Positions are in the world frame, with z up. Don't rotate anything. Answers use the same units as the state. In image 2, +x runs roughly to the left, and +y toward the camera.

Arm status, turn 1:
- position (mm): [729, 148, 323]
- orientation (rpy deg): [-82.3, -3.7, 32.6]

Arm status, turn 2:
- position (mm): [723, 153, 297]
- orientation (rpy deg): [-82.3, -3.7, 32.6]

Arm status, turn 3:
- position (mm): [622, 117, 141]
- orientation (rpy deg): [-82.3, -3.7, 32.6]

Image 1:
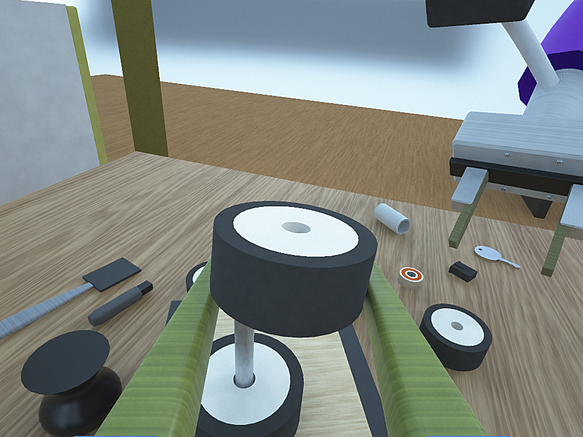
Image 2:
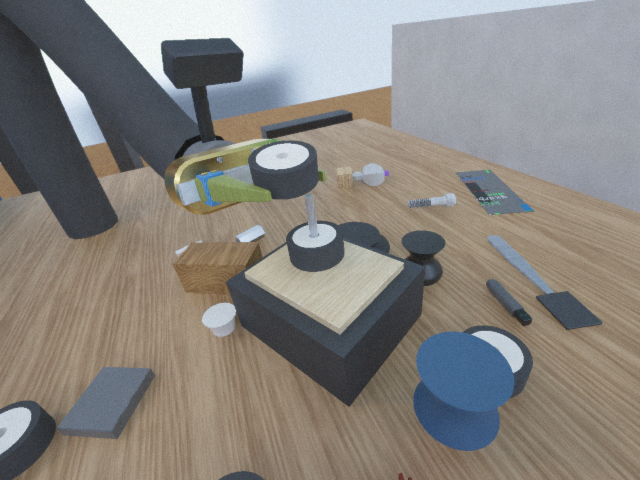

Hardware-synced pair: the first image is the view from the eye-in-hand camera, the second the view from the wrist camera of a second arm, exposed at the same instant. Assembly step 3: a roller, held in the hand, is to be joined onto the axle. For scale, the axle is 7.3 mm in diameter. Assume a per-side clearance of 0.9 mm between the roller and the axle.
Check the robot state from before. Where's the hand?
[622, 117, 141]
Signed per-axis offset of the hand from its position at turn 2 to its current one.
[-101, -36, -156]
